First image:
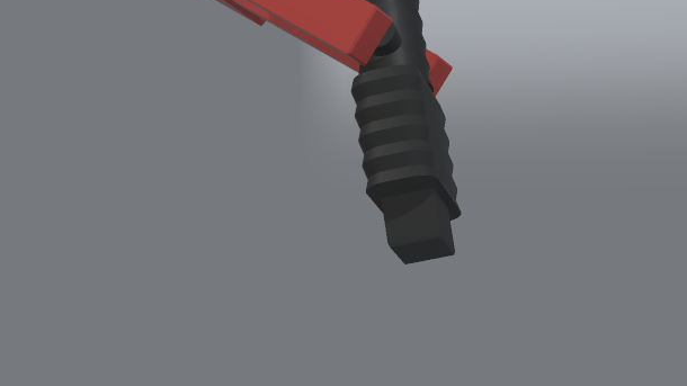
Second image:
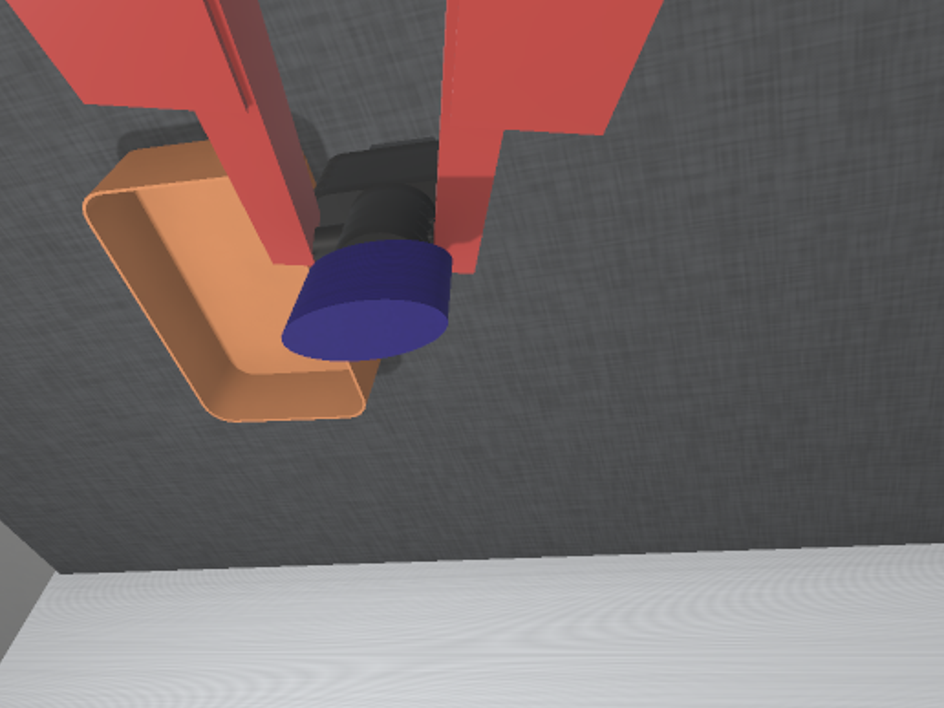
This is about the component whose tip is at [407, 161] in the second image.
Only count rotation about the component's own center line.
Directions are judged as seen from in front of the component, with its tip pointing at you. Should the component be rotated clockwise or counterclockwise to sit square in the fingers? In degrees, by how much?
12 degrees counterclockwise
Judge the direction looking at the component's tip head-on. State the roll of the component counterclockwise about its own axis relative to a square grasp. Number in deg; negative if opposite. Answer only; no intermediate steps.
-12
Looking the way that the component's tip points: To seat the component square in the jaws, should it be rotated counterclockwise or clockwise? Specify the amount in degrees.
12 degrees clockwise
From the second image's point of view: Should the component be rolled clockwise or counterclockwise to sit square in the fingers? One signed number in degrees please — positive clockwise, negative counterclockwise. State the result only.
12
